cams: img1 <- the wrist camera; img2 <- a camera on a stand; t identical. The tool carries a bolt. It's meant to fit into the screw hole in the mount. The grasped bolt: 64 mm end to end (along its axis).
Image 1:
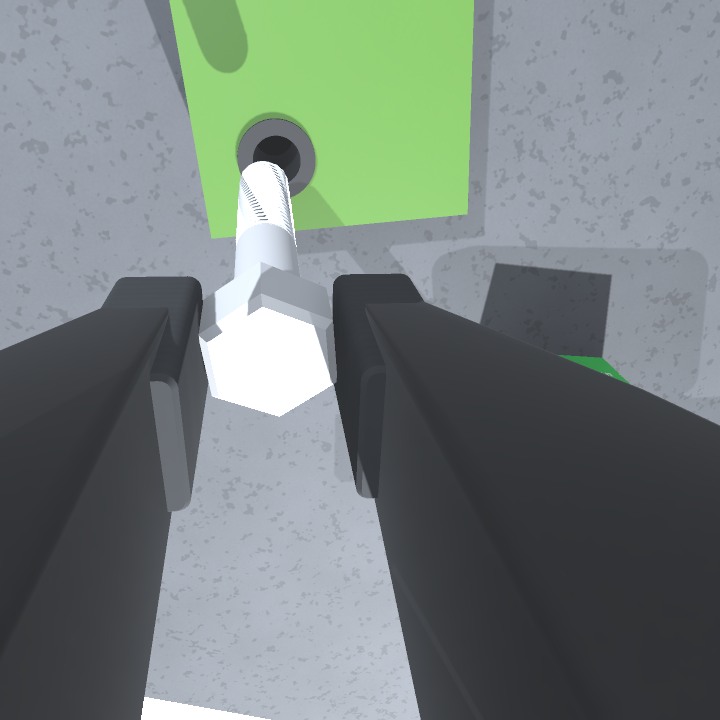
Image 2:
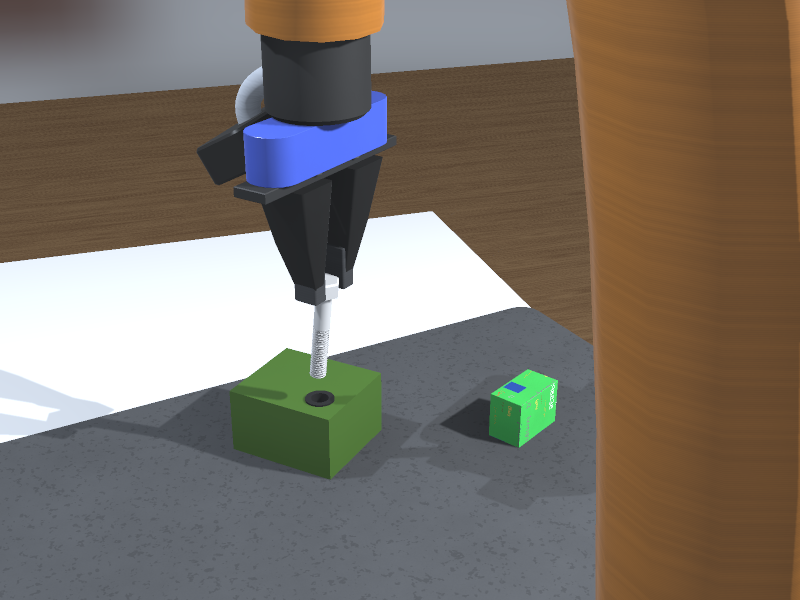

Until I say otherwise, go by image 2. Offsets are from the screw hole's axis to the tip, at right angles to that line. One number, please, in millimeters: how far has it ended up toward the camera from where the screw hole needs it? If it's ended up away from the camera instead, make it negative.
+3.4 mm
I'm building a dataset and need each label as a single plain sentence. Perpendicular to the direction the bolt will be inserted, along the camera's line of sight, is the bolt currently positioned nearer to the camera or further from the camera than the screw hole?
It is positioned nearer to the camera.
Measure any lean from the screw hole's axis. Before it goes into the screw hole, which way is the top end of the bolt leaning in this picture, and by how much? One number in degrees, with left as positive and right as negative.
-5°
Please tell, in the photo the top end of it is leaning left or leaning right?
right
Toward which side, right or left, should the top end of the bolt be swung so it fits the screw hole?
left
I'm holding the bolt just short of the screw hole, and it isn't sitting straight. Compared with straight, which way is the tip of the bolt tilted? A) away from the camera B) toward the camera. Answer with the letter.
A
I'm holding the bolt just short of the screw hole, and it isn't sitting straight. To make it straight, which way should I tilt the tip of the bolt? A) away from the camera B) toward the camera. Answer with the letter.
B
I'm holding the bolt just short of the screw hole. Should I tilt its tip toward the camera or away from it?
Toward the camera.
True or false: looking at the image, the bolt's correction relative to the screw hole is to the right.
True
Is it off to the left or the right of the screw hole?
left
